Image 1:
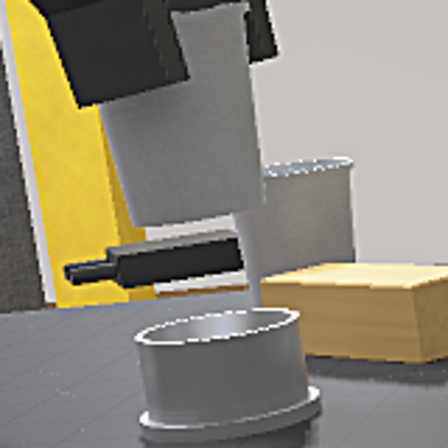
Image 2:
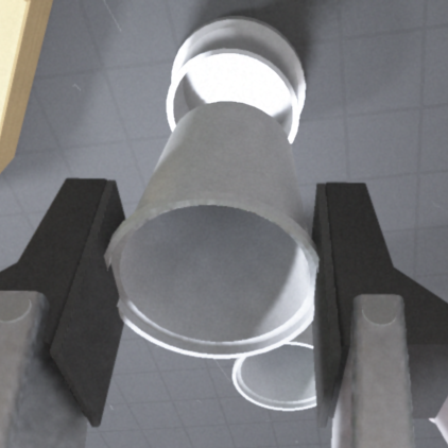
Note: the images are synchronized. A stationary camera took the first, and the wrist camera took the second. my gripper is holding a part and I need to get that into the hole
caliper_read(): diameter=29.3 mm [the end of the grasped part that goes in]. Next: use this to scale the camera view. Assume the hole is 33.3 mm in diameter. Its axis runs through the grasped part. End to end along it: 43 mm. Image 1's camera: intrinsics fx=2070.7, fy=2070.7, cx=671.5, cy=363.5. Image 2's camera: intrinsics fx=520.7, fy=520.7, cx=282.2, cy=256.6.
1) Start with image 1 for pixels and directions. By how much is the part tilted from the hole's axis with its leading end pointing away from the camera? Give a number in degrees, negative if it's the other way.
1
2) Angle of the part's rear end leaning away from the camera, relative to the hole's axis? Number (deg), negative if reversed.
-1
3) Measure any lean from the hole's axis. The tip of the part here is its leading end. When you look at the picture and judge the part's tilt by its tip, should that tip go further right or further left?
The tip should go further left.
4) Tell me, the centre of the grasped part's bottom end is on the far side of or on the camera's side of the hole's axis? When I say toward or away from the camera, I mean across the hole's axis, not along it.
camera's side
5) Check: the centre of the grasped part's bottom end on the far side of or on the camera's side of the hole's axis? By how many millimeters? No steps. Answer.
camera's side, 2.0 mm
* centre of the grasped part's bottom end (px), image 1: (199, 213)
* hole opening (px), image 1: (217, 325)
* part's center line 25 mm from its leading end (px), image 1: (176, 100)
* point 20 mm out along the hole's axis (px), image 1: (203, 237)
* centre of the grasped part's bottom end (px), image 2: (230, 159)
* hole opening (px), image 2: (233, 115)
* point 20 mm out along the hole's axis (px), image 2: (225, 150)
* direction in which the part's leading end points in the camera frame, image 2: [-0.01, -0.66, 0.75]
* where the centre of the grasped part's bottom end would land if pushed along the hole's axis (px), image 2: (239, 113)
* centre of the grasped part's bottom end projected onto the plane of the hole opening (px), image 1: (217, 327)
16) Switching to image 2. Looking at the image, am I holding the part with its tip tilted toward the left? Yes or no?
Yes
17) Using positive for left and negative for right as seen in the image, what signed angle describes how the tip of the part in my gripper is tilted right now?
2°
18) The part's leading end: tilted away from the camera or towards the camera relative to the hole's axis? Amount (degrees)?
towards, 1 degree
